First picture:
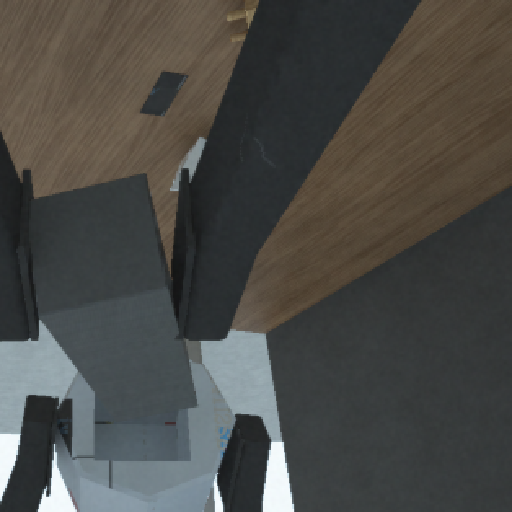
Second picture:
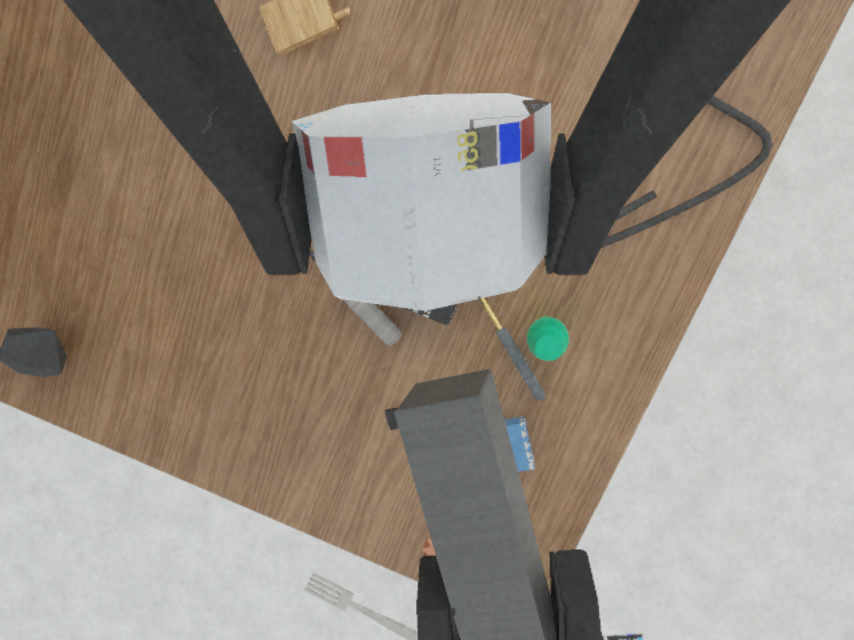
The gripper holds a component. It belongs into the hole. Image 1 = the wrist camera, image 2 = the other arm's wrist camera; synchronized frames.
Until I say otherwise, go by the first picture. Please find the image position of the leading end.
(150, 375)
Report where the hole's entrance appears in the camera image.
(141, 418)
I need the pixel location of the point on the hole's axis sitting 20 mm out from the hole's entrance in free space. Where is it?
(145, 385)
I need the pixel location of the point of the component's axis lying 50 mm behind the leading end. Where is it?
(121, 309)
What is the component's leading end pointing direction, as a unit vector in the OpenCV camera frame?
[0.16, 0.26, 0.95]
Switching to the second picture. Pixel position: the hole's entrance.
(436, 263)
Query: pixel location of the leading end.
(444, 388)
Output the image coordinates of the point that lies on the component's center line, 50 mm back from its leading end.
(491, 557)
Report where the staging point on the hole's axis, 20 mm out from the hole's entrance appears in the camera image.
(442, 334)
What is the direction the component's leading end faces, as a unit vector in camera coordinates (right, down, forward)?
[-0.26, -0.95, -0.16]
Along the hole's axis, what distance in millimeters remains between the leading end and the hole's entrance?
33 mm
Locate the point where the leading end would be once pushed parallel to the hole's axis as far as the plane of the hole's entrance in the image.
(435, 271)
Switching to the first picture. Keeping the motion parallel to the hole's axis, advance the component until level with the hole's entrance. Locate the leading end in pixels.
(141, 434)
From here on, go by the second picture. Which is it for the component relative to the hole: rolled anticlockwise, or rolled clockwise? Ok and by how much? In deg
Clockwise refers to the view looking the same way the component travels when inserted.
Anticlockwise, 7°
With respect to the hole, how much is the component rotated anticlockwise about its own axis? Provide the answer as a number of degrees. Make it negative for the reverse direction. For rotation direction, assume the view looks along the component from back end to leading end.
7
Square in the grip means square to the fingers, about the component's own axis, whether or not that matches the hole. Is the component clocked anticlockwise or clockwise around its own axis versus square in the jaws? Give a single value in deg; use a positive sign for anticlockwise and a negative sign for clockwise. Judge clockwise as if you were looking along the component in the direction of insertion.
8
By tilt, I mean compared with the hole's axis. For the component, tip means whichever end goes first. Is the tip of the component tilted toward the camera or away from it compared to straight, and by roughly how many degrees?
Away from the camera, 17°
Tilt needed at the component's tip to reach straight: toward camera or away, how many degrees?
Toward, 17°
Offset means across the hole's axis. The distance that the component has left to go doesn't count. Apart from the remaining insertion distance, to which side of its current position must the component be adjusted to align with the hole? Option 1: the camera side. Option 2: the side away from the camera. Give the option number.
2
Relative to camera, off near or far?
Near
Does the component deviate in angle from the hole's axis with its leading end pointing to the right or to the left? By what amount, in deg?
Left, 11°
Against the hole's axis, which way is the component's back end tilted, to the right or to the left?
Right
